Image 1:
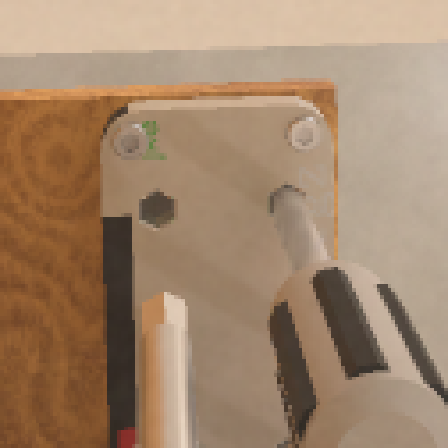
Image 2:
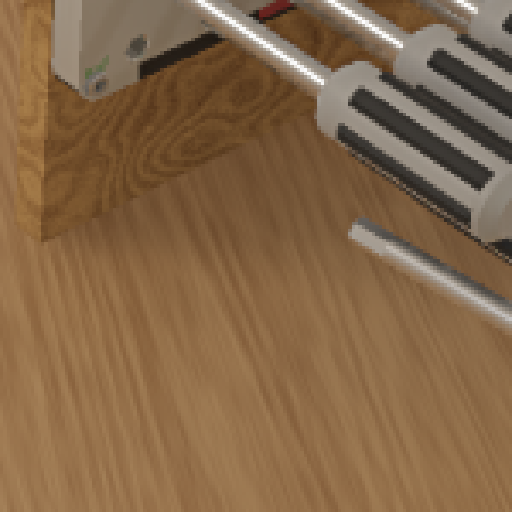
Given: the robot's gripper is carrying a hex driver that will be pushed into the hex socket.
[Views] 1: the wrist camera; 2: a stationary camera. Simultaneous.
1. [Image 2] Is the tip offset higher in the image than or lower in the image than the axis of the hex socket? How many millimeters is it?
Lower, 5.3 mm
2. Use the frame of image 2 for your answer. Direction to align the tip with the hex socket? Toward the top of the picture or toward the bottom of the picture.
Up
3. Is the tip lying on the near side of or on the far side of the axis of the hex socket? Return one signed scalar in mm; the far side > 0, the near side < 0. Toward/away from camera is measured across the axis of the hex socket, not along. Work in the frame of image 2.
-5.2
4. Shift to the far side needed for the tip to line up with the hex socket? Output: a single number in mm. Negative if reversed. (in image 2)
5.2
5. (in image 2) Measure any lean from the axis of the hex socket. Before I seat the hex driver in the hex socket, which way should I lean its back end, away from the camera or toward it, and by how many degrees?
Toward the camera, by 5 degrees.
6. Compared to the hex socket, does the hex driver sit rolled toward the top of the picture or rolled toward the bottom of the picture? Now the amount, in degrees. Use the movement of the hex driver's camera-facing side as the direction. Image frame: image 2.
0°
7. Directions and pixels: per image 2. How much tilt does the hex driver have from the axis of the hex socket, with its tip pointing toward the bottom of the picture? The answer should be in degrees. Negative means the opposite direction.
5
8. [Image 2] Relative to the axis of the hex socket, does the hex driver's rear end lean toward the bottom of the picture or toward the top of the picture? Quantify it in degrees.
Up, 5°
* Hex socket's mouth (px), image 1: [157, 210]
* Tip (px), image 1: [164, 312]
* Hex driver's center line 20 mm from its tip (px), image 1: [166, 383]
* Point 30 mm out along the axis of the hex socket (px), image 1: [159, 256]
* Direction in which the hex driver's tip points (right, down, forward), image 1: [-0.16, -0.24, 0.96]
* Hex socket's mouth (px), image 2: [137, 48]
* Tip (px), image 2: [355, 228]
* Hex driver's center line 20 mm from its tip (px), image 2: [428, 270]
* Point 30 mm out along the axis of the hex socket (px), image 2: [221, 106]
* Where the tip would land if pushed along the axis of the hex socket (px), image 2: [114, 59]
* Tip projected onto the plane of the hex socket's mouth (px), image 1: [155, 171]
